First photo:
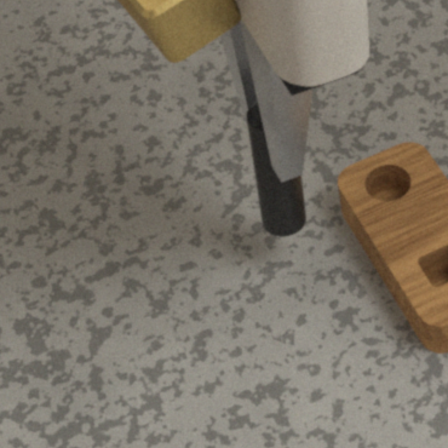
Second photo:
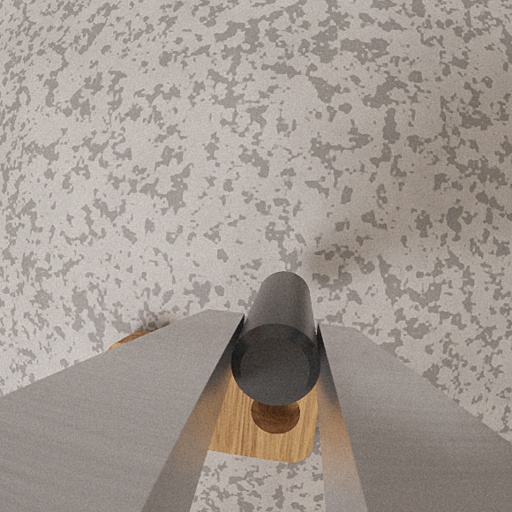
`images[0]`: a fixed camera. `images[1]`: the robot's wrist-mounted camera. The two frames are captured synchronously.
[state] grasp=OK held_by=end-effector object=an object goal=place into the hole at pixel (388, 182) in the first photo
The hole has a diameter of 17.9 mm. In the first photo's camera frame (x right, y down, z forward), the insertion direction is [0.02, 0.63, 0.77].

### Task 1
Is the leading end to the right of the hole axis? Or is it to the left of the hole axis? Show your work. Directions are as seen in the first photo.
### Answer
Leading end at (284, 223), hole at (388, 182)
Gap along the axis ≈ 4.6 mm
Pushed straight in, it lands at (286, 230)
Its miss has a component of 107.9 px to the left
Scale that way ≈ 2.65 px/mm
Offset = 107.9 / 2.65 = 40.7 mm
=> left
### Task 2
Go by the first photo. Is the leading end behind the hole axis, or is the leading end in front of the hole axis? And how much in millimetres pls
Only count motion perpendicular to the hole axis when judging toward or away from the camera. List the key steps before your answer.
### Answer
The first photo: leading end at (284, 223), hole at (388, 182)
The second photo: leading end at (284, 295), hole at (275, 412)
Let g be the gap along the axis, d the offset away from the first photo's camera, and s the offset to the right in the first photo
s ≈ -40.8 mm
In the first photo it looks -11.0 mm out along the axis: 0.61 g + 0.79 d + 0.05 s = -11.0
In the second photo it looks -5.8 mm across the axis (right is positive): 0.98 d - 0.22 s = -5.8
Solving: g = 4.8 mm, d = -15.1 mm
=> in front, 15.1 mm
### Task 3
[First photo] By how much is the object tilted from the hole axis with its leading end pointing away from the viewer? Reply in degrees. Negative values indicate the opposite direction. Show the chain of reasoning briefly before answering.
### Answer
If it were straight, the object would be seen about 37° from end-on
It's seen about 41° from end-on
Its rear end leans 41 - 37 = 4° away from the viewer, so its leading end points toward the viewer
=> -4
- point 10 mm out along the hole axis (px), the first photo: (386, 166)
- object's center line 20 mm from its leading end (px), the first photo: (279, 187)
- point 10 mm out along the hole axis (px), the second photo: (272, 425)
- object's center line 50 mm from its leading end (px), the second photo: (277, 352)
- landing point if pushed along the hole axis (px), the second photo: (285, 293)
